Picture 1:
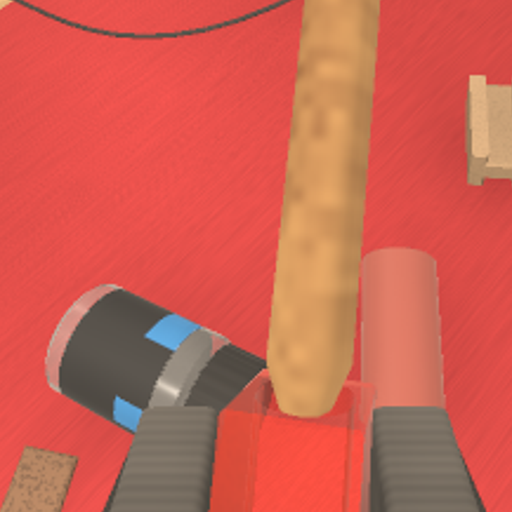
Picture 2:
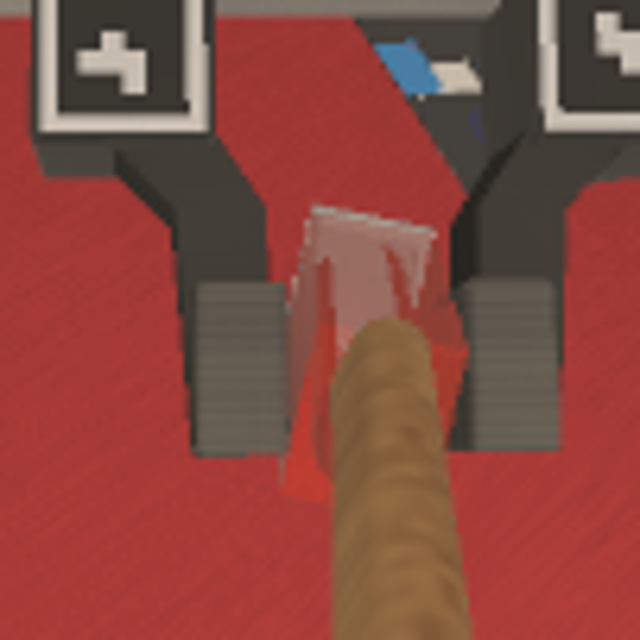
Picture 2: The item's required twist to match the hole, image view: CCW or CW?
CCW
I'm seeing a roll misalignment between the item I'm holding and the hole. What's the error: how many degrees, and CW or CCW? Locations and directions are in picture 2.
14° CW
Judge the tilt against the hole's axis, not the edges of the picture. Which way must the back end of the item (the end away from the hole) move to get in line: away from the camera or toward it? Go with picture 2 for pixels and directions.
Toward it
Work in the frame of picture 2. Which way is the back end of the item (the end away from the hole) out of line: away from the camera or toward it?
Away from the camera
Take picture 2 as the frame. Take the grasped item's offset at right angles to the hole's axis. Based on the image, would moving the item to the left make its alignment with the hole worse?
No
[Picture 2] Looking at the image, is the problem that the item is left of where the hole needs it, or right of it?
It's right of it.
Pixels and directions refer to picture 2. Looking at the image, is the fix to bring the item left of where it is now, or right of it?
The fix is to bring it left.
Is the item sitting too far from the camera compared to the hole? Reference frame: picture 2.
No
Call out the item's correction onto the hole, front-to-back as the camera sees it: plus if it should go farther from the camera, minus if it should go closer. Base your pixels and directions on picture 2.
+7.2 mm
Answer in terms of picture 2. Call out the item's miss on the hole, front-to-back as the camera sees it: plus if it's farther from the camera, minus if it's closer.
-7.2 mm
